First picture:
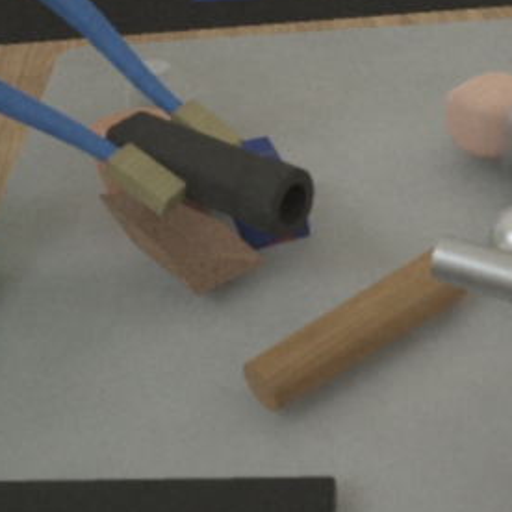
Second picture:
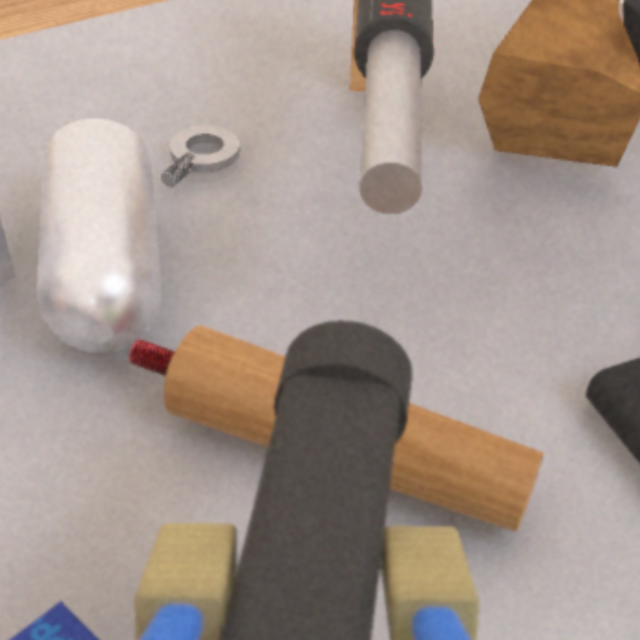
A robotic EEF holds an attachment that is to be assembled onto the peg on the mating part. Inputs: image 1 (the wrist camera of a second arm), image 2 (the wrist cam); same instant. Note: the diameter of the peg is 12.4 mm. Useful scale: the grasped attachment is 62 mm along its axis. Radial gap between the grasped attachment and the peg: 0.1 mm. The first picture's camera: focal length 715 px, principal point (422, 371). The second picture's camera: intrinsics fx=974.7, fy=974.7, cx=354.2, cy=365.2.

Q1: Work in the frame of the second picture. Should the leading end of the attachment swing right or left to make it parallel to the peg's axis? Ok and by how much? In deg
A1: 5 degrees left
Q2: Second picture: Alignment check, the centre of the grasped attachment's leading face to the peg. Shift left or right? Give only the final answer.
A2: right
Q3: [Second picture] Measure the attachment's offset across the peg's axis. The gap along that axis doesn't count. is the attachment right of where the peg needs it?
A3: no
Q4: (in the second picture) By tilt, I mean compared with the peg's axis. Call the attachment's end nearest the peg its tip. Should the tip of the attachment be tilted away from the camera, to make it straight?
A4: No
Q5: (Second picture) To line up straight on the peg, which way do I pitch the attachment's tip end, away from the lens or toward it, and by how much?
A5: Toward the lens, 3°
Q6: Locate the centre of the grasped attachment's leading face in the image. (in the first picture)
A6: (293, 204)
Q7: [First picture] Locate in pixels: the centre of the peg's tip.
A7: (440, 257)
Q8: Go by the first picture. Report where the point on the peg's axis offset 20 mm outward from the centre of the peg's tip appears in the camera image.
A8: (372, 237)
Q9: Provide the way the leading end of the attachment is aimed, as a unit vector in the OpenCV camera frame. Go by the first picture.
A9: [0.87, 0.39, -0.31]
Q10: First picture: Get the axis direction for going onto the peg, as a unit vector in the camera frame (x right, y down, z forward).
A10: [0.91, 0.31, -0.29]
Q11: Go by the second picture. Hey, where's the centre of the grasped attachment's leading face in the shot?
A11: (348, 368)
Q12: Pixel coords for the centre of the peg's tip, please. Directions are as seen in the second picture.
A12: (390, 189)
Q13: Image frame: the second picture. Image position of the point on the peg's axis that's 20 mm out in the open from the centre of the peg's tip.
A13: (389, 253)
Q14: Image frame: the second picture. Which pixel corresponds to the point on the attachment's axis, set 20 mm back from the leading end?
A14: (331, 459)
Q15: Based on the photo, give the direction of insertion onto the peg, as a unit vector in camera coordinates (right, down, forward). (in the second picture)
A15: [0.04, -0.71, 0.70]
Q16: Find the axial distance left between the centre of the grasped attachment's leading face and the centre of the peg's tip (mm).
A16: 49
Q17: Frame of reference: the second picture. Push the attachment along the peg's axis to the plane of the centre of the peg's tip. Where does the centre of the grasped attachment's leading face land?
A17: (359, 192)
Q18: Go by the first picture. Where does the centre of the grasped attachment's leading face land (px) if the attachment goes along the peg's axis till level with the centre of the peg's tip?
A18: (449, 248)
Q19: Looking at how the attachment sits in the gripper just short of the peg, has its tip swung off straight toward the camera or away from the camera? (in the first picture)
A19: Its tip has swung 2° toward the camera.
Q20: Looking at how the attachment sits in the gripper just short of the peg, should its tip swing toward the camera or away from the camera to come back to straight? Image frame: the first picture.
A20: Its tip should swing 2° away from the camera.
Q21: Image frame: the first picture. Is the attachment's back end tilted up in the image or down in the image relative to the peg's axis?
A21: up
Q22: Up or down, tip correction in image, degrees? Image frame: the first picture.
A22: Up 5°
